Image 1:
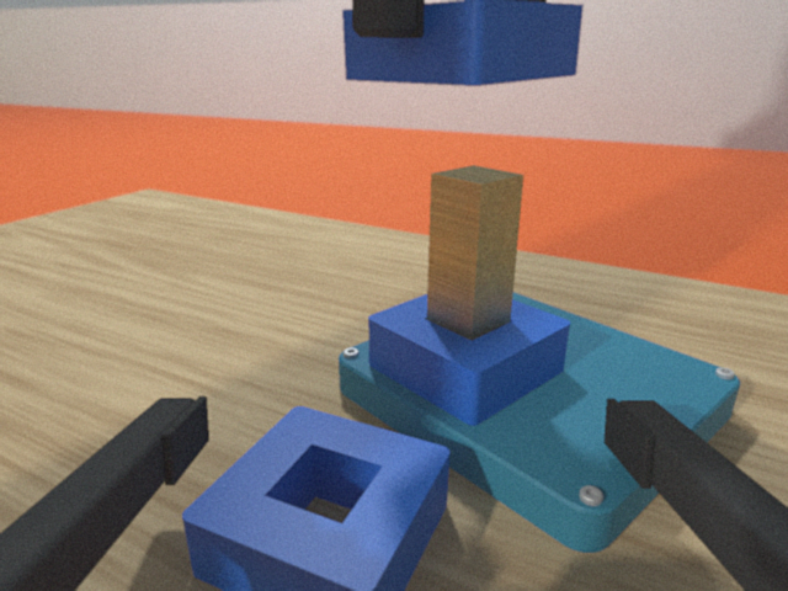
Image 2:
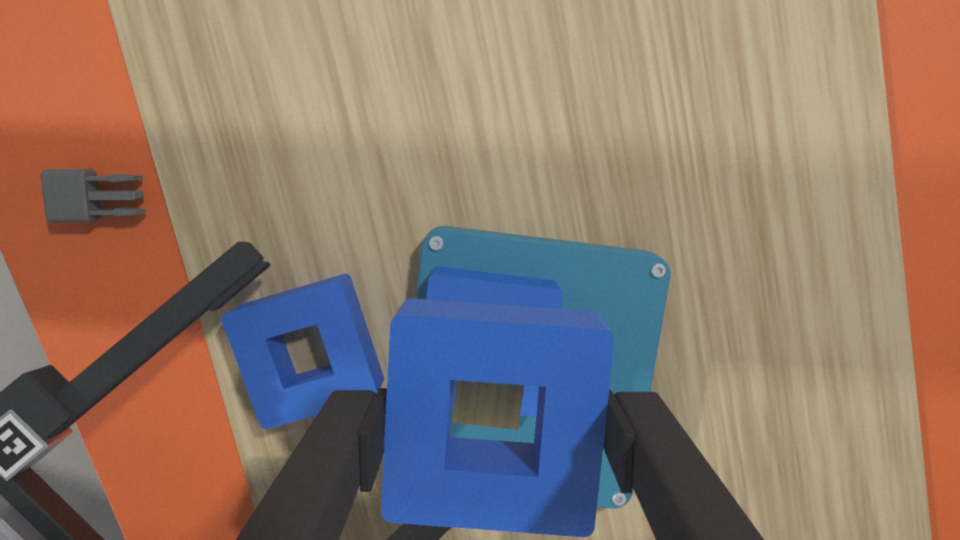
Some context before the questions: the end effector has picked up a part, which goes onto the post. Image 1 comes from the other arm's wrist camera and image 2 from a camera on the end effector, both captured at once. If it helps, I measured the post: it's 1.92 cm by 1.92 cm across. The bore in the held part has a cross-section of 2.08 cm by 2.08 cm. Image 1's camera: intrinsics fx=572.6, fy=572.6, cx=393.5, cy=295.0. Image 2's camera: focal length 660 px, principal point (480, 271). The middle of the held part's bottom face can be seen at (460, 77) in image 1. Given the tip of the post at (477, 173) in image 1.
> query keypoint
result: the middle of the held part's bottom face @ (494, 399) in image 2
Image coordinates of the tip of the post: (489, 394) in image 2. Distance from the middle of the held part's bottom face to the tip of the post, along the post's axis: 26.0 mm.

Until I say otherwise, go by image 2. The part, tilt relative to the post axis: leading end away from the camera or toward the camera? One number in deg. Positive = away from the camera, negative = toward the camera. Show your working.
If it were straight, the part would be seen about 21° from end-on
It's seen about 20° from end-on
Its back end leans 21 - 20 = 1° toward the camera, so its leading end points away from the camera
=> 1
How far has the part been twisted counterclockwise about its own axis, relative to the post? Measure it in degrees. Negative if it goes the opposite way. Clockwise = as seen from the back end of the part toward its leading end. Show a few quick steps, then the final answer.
Across its leading end, its midline runs from (397, 392) to (592, 407)
Matched to the post, that would run from (398, 387) to (591, 412)
So it's rolled about 3° counterclockwise
=> 3
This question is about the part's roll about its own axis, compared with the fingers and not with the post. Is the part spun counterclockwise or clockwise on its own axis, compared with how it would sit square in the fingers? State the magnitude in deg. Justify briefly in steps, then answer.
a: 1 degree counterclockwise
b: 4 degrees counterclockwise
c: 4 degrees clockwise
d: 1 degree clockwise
Across its leading end, its midline runs from (397, 392) to (592, 407)
Square in the fingers, that would run from (397, 398) to (592, 401)
So it's rolled about 4° clockwise
=> c
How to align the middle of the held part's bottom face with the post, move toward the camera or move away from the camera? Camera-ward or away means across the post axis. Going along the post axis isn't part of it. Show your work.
Image 2: leading end at (494, 399), post at (489, 394)
Image 1: leading end at (460, 77), post at (477, 173)
Let g be the gap along the axis, d the offset away from image 2's camera, and s the offset to the right in image 2
s ≈ 1.5 mm
In image 2 it looks 1.3 mm out along the axis: 0.35 g + 0.94 d - 0.01 s = 1.3
In image 1 it looks 26.6 mm out along the axis: 0.98 g - 0.1 d + 0.17 s = 26.6
Solving: g = 26.0 mm, d = -8.3 mm
=> Away
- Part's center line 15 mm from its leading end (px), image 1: (462, 19)
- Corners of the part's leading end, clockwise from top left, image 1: (342, 80), (449, 72), (579, 75), (476, 86)
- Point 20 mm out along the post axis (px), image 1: (481, 102)
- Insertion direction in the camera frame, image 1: [0.00, 0.92, 0.40]
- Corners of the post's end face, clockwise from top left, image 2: (459, 358), (527, 366), (518, 430), (451, 422)
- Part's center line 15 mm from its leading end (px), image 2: (494, 423)
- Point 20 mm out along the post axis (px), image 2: (489, 422)
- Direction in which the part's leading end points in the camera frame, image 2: [0.03, -0.16, 0.99]
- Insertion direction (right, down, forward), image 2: [0.01, -0.17, 0.99]
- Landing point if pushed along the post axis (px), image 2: (493, 366)
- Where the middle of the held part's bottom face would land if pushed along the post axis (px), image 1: (456, 169)
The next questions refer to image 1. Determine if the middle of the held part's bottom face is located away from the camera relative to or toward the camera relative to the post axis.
Away
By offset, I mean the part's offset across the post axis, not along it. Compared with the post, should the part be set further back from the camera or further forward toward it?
Further forward
